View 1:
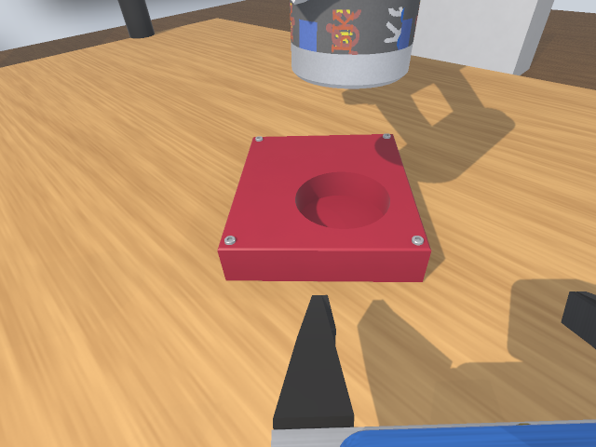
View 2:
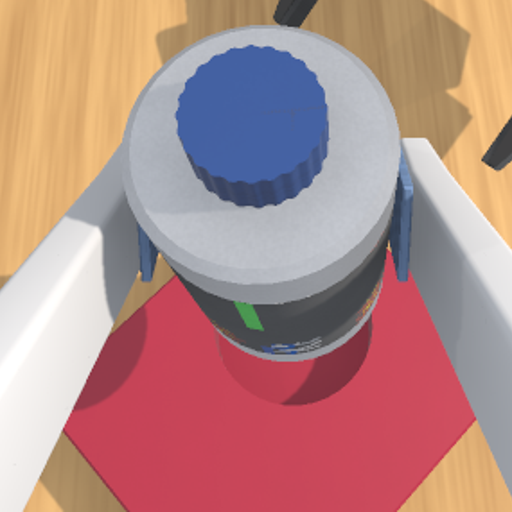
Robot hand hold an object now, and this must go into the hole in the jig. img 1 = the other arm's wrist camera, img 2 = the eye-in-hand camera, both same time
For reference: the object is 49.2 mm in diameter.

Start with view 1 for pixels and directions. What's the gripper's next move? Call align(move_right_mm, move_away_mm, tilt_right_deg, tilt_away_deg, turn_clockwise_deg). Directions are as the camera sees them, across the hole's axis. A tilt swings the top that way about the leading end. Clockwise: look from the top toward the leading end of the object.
align(-0.7, 0.6, -2, -2, 0)
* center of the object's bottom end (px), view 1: (348, 71)
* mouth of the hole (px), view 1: (342, 197)
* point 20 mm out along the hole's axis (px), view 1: (343, 167)
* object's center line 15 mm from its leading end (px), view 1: (351, 32)
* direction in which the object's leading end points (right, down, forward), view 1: [0.02, 0.77, 0.63]
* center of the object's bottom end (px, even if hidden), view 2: (288, 265)
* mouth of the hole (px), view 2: (292, 321)
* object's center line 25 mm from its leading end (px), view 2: (282, 237)
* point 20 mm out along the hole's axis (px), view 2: (291, 308)
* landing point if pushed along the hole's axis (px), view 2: (292, 318)
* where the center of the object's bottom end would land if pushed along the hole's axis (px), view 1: (343, 198)
